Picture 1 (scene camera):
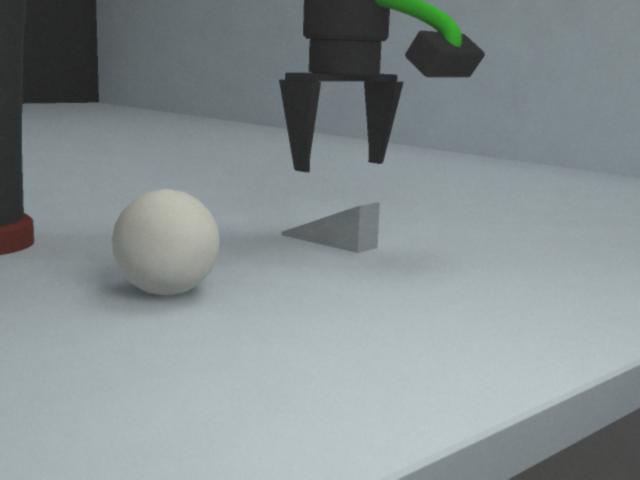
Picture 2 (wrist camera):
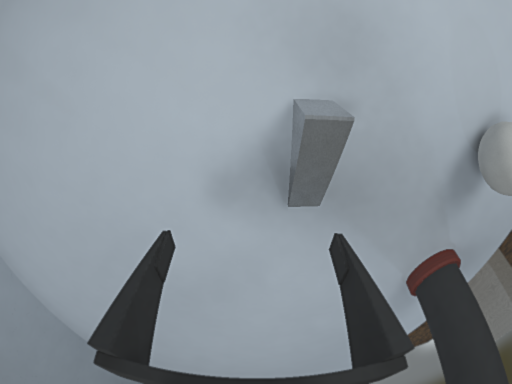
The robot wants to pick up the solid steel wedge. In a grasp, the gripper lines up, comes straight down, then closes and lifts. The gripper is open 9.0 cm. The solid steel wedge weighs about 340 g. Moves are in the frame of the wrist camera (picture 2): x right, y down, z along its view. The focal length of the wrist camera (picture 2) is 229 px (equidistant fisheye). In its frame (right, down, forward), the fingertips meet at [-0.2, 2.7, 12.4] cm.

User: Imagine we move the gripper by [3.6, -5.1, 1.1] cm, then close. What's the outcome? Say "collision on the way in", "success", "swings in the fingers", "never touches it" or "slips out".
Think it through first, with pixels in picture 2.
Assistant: Open fingertips: [237, 150] and [376, 156]
Their height above the table: 1.7 cm
Way in: clear.
The fingers overlap it by 1.1 cm from their tips.
Width at the pads: 2.5 cm
Once gripped, the pads press on it head-on.
Weight: about 340 g
Center of mass: [314, 150], 0.1 cm horizontally from the middle of where it's gripped
The pads can hold that.
Answer: success

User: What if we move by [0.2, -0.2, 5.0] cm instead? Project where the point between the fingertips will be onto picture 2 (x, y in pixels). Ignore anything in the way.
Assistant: [255, 224]

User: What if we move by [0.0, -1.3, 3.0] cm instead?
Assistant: [253, 213]

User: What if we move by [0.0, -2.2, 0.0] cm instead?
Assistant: [252, 201]

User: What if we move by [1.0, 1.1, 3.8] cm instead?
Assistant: [266, 244]
